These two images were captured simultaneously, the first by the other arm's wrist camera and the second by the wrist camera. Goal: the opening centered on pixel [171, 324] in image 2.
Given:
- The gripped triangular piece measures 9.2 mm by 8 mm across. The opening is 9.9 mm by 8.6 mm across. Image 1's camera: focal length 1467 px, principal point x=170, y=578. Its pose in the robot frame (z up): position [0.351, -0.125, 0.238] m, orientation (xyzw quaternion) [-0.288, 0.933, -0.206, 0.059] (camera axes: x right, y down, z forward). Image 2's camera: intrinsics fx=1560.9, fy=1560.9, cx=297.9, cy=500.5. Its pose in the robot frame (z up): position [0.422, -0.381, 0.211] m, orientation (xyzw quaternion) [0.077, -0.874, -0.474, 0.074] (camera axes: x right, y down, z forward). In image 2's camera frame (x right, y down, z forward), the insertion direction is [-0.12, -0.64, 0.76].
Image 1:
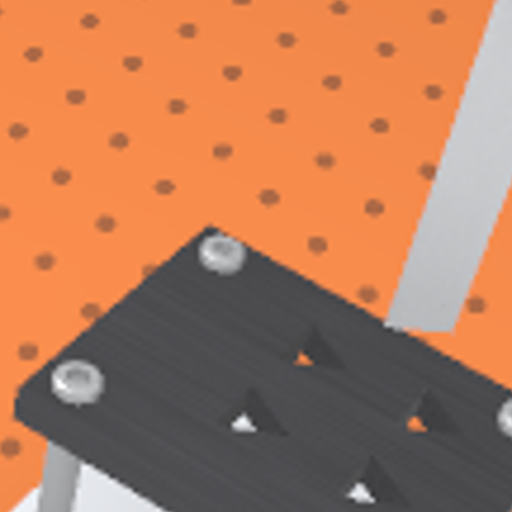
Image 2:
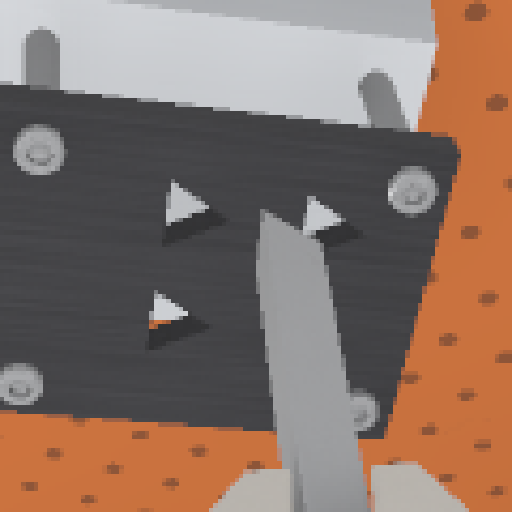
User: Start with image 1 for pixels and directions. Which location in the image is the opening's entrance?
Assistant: x=252, y=415
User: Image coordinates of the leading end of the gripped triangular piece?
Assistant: x=414, y=317
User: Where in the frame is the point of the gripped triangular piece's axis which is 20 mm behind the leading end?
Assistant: x=458, y=197
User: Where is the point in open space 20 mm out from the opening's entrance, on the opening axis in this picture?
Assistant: x=288, y=296
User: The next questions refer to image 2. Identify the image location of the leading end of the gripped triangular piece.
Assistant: x=279, y=239
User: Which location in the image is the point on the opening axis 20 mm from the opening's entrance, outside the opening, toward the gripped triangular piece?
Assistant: x=179, y=409
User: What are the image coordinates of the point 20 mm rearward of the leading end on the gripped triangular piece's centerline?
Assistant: x=294, y=336
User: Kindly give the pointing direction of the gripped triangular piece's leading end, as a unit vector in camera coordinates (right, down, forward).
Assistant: [-0.09, -0.69, 0.72]
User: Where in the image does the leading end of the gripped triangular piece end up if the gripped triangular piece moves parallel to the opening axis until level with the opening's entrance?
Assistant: x=271, y=200
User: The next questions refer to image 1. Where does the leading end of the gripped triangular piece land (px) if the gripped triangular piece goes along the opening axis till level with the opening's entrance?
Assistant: x=392, y=374
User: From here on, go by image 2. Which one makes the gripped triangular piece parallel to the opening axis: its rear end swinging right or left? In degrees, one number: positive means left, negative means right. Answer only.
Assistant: -2
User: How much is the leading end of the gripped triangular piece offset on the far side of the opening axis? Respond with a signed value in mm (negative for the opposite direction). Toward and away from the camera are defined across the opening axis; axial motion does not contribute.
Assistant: -17.0
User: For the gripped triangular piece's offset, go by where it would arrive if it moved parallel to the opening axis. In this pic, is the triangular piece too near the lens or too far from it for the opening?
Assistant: Too near
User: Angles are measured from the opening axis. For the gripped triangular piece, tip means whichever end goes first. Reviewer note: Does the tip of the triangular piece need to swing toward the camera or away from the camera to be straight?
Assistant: The tip needs to swing 4° away from the camera.
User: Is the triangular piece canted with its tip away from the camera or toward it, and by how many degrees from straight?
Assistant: Tip toward the camera, 4°
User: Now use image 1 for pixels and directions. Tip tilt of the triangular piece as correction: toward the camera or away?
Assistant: As correction, the tip should be tilted 4° toward the camera.
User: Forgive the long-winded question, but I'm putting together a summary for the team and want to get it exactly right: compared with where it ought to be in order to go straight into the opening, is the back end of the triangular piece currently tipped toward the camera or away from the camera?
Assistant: Toward
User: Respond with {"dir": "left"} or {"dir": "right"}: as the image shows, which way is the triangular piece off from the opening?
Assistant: {"dir": "right"}
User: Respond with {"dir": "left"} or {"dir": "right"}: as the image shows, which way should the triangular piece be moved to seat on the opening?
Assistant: {"dir": "left"}
